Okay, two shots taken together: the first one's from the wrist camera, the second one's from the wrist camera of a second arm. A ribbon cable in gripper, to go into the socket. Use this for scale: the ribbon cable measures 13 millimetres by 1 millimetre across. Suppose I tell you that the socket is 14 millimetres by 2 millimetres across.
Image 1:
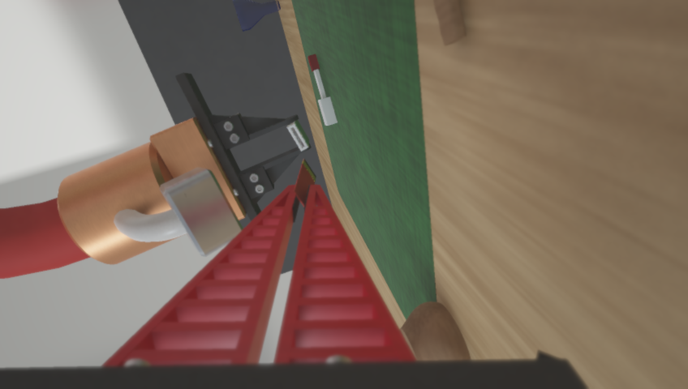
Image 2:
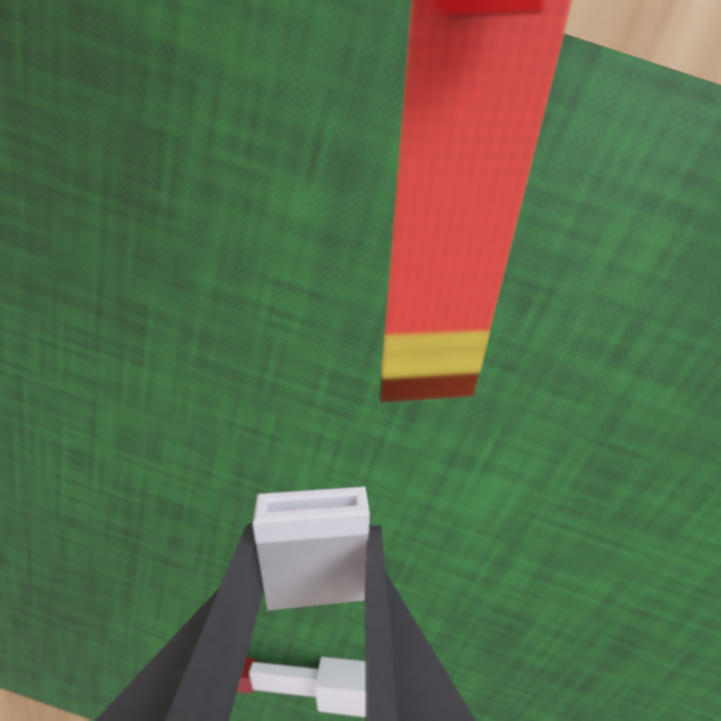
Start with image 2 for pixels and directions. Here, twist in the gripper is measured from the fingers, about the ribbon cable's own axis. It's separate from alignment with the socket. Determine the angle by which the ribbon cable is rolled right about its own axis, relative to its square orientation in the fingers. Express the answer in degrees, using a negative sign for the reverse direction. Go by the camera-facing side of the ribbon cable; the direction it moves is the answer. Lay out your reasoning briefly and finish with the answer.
Across its leading end, its midline runs from (380, 400) to (472, 394)
Square in the fingers, that would run from (381, 385) to (475, 409)
So it's rolled about 30° right
So: +30
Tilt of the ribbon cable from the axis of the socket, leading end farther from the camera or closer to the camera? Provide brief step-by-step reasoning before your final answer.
If it were straight, the ribbon cable would be seen about 56° from end-on
It's seen about 53° from end-on
Its rear end leans 56 - 53 = 3° closer to the camera, so its leading end points farther from the camera
So: Farther
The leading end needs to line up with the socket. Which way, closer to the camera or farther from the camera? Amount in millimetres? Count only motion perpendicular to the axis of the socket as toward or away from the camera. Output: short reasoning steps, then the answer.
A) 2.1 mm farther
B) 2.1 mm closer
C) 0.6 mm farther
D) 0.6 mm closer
Leading end at (427, 397), socket at (312, 502)
Gap along the axis ≈ 19.6 mm
Pushed straight in, it lands at (413, 497)
Its miss has a component of 10.6 px farther from the camera
Scale that way ≈ 5.1 px/mm
Offset = 10.6 / 5.1 = 2.1 mm
So: B
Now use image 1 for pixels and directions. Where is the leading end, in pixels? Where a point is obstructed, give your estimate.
(309, 167)
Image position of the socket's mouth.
(297, 137)
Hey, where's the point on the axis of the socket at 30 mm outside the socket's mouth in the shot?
(295, 148)
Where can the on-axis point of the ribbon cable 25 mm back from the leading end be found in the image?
(306, 181)
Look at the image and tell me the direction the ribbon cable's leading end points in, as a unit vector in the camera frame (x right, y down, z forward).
[-0.01, -0.37, 0.93]
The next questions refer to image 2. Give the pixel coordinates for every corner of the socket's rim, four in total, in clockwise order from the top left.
(267, 500), (355, 494), (356, 504), (266, 511)
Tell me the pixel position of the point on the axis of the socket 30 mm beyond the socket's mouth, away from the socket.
(303, 327)
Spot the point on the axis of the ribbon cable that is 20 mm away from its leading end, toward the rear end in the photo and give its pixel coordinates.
(451, 249)
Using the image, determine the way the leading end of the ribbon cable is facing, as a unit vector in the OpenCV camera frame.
[-0.04, 0.84, 0.54]
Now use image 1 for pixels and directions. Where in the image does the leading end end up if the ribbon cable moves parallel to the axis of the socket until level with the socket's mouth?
(310, 159)
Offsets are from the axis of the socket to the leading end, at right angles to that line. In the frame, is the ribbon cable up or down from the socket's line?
It's down from the line in the frame.
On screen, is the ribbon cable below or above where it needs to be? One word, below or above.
below
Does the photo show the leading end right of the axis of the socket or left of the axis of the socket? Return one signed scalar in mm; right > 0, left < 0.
+7.3
